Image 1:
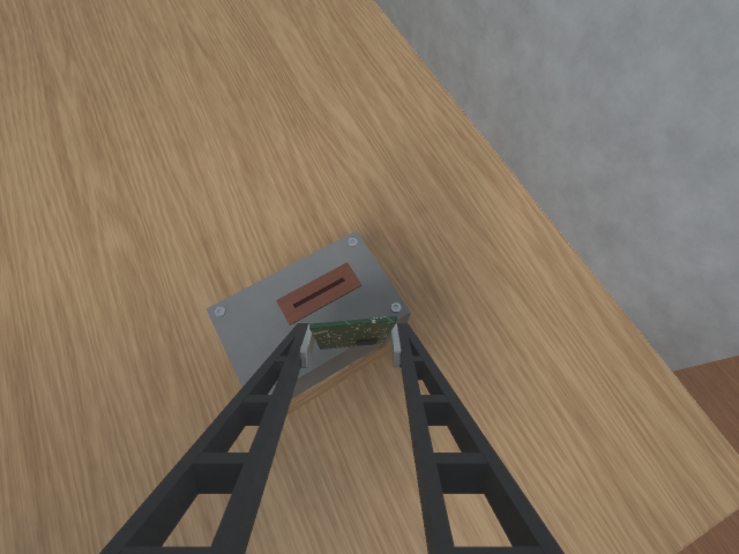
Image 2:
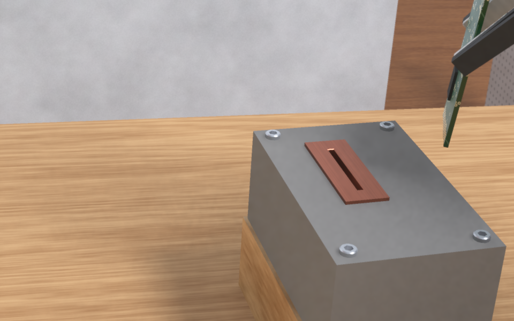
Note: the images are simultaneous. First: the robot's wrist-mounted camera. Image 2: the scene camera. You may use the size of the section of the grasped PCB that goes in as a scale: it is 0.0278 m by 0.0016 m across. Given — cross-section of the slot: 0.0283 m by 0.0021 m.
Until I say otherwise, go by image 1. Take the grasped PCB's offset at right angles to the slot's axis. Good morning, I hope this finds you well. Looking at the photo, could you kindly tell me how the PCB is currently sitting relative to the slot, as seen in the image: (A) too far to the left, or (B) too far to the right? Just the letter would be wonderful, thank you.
B
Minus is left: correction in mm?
-8.4 mm
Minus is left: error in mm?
8.4 mm
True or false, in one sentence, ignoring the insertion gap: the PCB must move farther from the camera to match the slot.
True, it must move farther from the camera.
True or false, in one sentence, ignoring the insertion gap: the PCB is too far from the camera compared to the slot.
False, it is not too far from the camera.
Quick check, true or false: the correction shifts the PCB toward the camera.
False
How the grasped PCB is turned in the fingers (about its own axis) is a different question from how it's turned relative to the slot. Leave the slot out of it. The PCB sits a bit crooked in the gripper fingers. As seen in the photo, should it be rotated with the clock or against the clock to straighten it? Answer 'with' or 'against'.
with
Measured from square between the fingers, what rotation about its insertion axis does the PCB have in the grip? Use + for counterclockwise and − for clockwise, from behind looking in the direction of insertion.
5.8°
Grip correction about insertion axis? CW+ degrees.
+5.8°
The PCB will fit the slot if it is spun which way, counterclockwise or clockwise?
counterclockwise
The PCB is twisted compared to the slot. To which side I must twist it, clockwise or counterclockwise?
Counterclockwise
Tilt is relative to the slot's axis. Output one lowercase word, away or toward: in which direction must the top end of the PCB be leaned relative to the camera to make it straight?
away
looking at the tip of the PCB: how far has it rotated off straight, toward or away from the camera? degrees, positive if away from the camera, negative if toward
+6.5°
